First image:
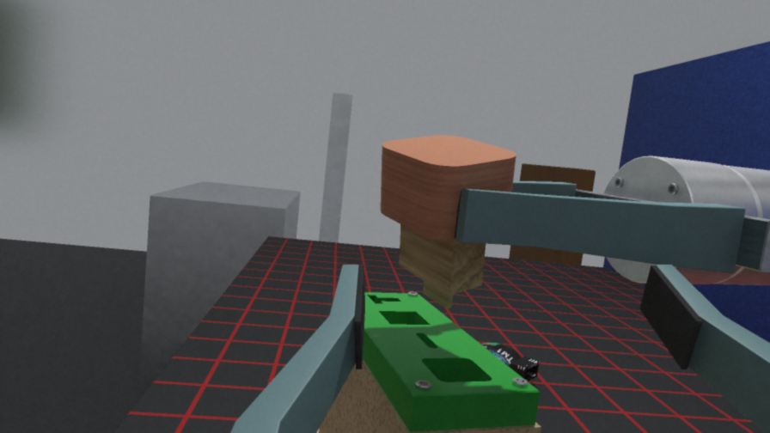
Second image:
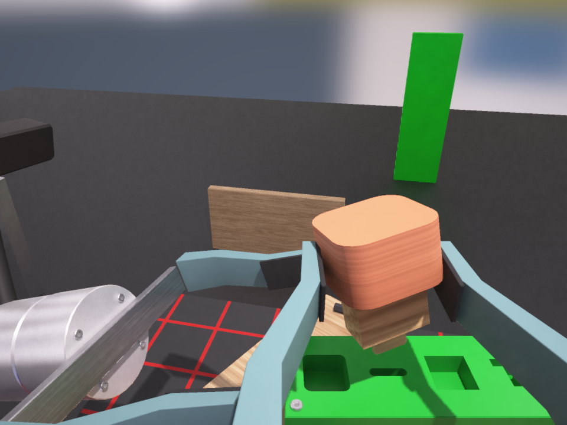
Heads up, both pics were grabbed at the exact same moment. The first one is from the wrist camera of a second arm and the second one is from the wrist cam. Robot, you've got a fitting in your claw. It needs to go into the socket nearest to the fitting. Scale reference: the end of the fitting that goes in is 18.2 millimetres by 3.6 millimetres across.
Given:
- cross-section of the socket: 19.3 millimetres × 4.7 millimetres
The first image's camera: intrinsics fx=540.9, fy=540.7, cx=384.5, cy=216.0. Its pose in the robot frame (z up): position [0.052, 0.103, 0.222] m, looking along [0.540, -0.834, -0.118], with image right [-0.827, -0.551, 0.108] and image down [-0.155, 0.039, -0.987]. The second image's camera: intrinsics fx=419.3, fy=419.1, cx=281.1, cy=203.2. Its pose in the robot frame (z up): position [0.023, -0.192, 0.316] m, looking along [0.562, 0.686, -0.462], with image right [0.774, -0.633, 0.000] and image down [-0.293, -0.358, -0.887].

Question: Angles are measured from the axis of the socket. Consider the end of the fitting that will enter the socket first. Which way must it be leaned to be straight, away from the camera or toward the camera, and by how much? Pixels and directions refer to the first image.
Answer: Toward the camera, 13.8°
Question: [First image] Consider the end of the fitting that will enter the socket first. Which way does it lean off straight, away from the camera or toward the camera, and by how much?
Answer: Away from the camera, 13.8°
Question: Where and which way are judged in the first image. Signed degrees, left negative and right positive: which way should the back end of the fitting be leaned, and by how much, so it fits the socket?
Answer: +2.8°
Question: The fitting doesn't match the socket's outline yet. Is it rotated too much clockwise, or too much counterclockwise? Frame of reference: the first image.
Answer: It's rotated too much counterclockwise.
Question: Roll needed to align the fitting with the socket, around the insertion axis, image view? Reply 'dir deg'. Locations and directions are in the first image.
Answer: cw 18.0
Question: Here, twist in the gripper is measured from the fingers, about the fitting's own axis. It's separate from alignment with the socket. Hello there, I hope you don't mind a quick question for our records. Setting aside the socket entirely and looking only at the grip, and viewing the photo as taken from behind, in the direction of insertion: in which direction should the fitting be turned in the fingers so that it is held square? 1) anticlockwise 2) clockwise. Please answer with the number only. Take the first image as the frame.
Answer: 2
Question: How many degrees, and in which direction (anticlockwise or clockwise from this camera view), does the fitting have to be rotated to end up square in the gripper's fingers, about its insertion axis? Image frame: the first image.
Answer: 17.2°, clockwise
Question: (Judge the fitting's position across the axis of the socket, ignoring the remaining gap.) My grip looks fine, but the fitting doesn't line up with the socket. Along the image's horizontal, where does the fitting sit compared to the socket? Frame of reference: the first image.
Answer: To the right of it.
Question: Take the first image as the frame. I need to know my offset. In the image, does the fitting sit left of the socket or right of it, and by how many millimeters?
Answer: Right of it, 2.5 mm
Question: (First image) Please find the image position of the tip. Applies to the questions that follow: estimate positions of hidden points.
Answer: (437, 299)
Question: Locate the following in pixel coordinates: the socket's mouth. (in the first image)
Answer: (426, 340)
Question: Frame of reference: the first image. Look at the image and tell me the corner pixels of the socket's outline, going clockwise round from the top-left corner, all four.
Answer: (414, 332), (423, 333), (439, 348), (429, 348)
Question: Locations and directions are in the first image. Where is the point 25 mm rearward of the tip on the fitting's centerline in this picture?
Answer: (440, 248)
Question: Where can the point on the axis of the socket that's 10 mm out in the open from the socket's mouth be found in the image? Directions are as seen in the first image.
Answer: (429, 319)
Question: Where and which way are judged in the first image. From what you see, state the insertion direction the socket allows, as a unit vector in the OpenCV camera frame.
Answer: [-0.11, 0.99, 0.12]
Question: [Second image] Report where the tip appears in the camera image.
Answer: (389, 347)
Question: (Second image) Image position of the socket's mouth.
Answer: (388, 372)
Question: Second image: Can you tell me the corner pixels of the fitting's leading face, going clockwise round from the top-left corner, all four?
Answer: (372, 351), (403, 339), (407, 342), (376, 355)
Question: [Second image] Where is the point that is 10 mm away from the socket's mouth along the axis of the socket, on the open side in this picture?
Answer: (390, 358)
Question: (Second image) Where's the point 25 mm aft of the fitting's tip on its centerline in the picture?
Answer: (383, 303)
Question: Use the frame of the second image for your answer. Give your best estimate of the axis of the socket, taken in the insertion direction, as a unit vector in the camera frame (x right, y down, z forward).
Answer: [0.00, 0.89, 0.46]
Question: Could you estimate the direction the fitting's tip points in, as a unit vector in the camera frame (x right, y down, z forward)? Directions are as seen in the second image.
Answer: [0.20, 0.93, 0.32]
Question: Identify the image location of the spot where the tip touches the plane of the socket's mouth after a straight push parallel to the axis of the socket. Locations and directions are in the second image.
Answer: (385, 375)
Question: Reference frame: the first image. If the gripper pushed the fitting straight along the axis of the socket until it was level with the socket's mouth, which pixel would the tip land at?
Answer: (432, 341)
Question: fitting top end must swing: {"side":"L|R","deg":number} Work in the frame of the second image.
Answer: {"side":"R","deg":13.6}
